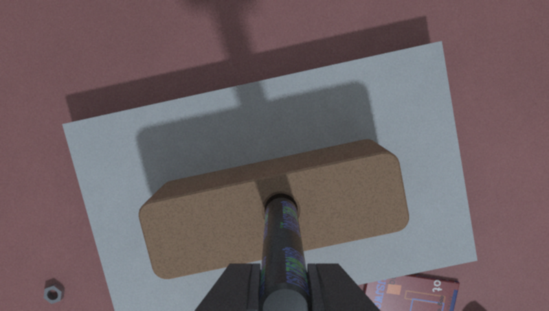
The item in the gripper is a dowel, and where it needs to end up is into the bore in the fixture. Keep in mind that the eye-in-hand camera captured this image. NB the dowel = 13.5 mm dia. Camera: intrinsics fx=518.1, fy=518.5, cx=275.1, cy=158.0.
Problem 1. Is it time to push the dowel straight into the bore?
Yes. It's lined up and straight, so push it straight in.
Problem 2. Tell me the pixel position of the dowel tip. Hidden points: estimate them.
(281, 212)
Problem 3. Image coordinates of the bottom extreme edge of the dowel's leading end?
(281, 225)
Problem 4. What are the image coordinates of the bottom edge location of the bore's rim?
(281, 226)
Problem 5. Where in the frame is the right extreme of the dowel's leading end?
(294, 212)
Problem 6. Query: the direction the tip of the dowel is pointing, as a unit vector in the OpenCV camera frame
[0.00, -0.16, 0.99]
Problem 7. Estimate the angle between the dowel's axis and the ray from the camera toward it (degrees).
15
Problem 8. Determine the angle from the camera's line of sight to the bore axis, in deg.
15
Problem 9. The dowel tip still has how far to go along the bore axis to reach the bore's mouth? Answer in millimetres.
Unclear when looking along the axis: roughly 0 to 21 mm. A look from the side would help.
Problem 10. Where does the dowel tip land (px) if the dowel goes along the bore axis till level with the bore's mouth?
(281, 210)
